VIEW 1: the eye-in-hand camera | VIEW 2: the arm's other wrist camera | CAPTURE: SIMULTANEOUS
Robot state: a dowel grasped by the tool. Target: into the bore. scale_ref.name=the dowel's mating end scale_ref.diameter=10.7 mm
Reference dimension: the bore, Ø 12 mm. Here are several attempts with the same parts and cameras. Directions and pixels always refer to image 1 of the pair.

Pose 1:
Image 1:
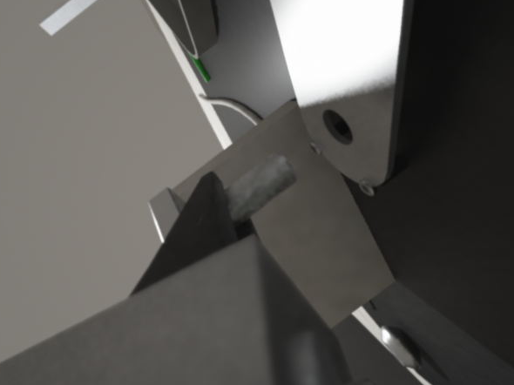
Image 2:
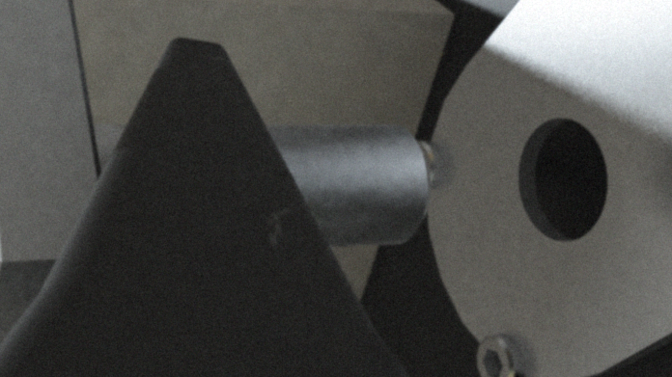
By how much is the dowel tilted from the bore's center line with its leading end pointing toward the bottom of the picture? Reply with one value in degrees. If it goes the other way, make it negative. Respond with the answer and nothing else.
0
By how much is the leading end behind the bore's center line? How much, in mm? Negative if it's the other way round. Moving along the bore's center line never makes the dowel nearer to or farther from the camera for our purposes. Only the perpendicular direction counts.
0.0
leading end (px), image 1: x=287, y=165
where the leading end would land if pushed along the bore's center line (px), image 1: x=337, y=127
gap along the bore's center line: 17.7 mm

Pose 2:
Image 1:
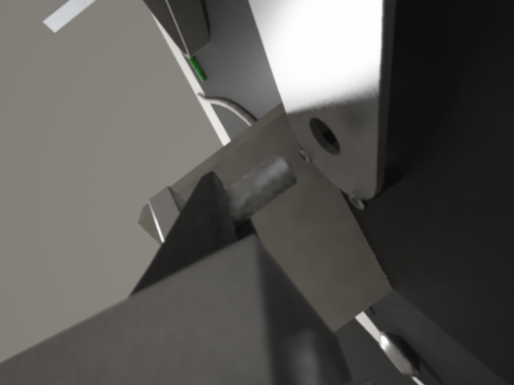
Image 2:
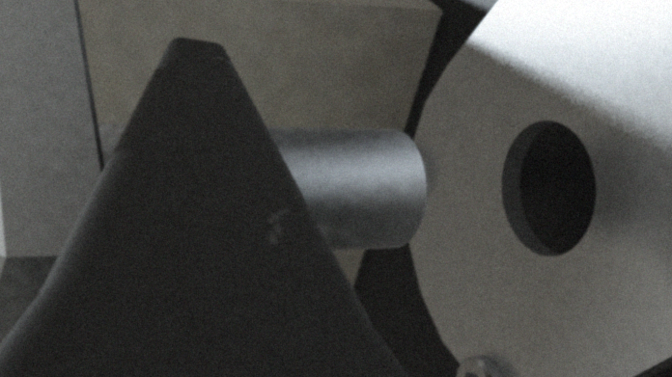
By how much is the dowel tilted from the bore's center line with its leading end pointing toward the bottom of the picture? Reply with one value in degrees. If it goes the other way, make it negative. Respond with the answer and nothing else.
1
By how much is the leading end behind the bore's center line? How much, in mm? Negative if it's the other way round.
5.8
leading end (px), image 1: x=288, y=166
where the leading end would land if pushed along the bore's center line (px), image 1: x=319, y=143
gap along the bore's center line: 11.0 mm

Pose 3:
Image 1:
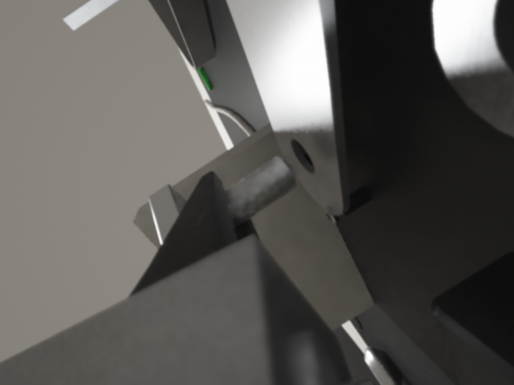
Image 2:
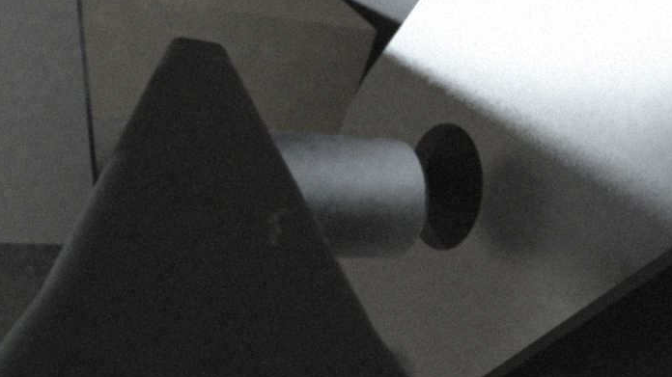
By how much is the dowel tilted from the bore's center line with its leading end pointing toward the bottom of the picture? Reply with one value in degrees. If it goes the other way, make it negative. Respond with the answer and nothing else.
-1
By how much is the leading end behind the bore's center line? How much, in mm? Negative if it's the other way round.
-2.2
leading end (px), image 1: x=289, y=169
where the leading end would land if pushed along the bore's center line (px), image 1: x=306, y=158
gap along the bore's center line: 5.7 mm

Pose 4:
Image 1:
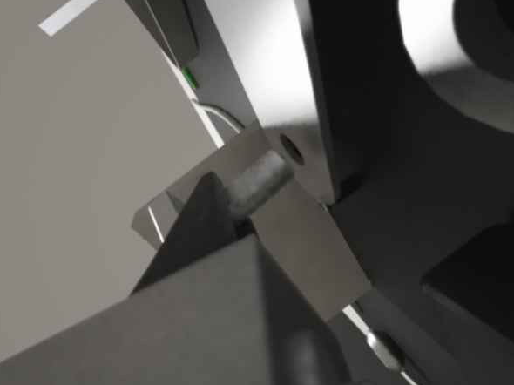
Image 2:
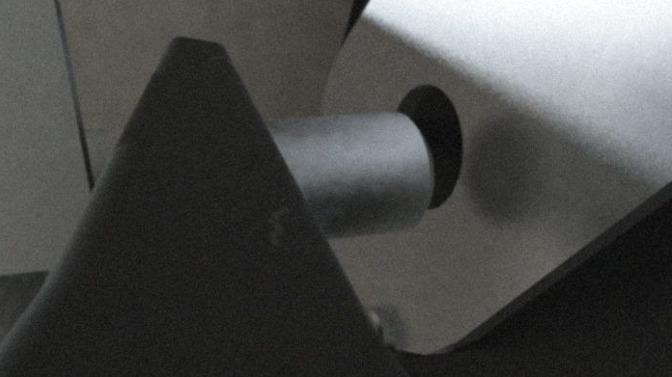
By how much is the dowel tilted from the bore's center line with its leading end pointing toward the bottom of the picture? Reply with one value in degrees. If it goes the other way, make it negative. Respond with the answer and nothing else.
-3
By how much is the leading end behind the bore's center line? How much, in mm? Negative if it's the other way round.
-4.5
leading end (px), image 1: x=285, y=161
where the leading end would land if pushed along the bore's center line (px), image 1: x=298, y=151
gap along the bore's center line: 4.7 mm

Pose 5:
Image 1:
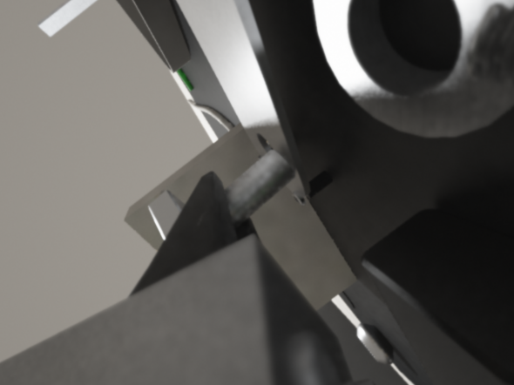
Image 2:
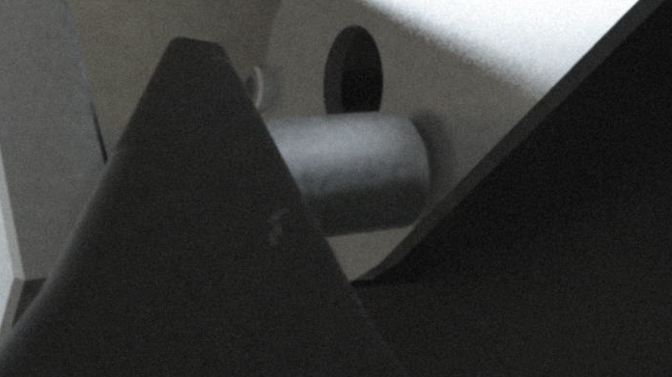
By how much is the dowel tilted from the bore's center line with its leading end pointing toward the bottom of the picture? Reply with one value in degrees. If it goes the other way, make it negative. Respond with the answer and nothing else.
-3
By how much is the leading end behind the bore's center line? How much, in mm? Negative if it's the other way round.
-11.0
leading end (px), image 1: x=285, y=161
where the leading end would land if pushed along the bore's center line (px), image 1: x=286, y=160
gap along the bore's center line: 0.5 mm
